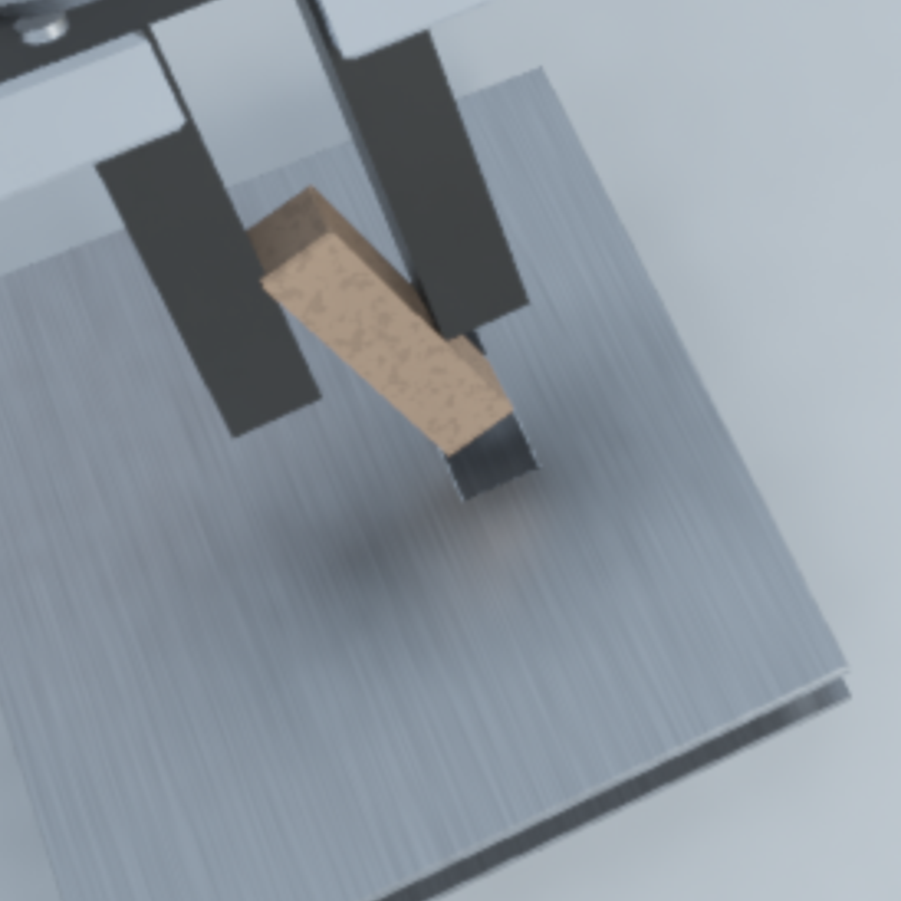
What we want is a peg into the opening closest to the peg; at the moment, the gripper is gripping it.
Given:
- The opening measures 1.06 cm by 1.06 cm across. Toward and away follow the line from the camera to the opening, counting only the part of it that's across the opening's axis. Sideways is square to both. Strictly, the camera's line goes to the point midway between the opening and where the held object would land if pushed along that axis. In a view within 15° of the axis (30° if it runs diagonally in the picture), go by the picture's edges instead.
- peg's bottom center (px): [471, 409]
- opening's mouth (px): [486, 450]
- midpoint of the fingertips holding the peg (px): [372, 348]
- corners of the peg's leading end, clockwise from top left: [431, 407], [488, 367], [511, 411], [453, 453]
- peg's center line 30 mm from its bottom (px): [334, 279]
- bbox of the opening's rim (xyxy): [434, 402, 538, 499]
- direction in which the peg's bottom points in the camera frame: [0.36, 0.54, 0.76]
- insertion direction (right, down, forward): [-0.03, 0.47, 0.88]
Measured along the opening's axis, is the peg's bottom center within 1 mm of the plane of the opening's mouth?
no
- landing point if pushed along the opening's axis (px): [485, 445]
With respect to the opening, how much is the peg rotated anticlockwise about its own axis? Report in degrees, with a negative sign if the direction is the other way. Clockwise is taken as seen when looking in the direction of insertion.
4
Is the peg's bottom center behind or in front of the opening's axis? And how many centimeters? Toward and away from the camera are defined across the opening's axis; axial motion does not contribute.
behind, 0.08 cm
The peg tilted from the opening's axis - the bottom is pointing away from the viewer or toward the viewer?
toward
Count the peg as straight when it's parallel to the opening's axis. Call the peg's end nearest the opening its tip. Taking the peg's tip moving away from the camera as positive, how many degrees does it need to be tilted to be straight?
16°
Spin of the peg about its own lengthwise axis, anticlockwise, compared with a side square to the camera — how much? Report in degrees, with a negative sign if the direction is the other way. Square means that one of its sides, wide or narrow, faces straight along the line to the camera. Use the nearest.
-14
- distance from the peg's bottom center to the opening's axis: 0.08 cm
